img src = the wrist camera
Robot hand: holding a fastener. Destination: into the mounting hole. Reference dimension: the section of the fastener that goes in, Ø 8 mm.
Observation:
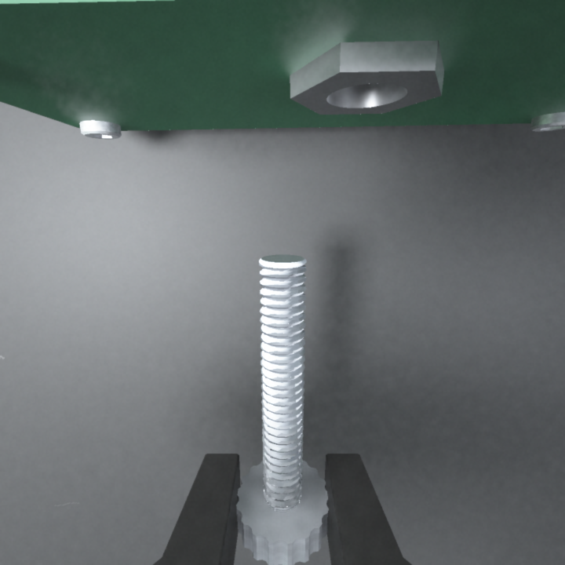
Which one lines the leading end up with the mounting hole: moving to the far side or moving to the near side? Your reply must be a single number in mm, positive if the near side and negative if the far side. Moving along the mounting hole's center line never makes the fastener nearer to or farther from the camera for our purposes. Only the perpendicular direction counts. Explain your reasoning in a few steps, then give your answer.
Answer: Leading end at x=282, y=258, mounting hole at x=365, y=97
Gap along the axis ≈ 20.6 mm
Pushed straight in, it lands at x=280, y=119
Its miss has a component of 17.9 px to the far side
Scale that way ≈ 2.07 px/mm
Offset = 17.9 / 2.07 = 8.6 mm
Answer: +8.6
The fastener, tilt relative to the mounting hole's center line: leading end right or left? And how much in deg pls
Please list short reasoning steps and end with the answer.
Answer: Leading end at x=282, y=258
50 mm back along its center line: x=282, y=495
If it were straight, that would be at x=286, y=495
The difference has a component of 4.0 px left
At about 4.82 px/mm, that's 4.0 / 4.82 = 0.8 mm
Its back end leans asin(0.8 / 50) = 1° that way, so its leading end points right
Answer: right, 1 deg
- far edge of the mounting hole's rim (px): x=360, y=107
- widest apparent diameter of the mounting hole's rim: 81 px
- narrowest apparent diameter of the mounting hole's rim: 23 px
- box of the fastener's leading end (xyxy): [259, 254, 306, 263]
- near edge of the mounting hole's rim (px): x=372, y=83
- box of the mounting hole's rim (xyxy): [326, 83, 407, 107]
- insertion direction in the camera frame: [-0.02, -0.96, -0.27]
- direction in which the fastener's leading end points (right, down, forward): [0.00, -0.96, -0.27]
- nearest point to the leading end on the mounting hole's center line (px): x=357, y=271
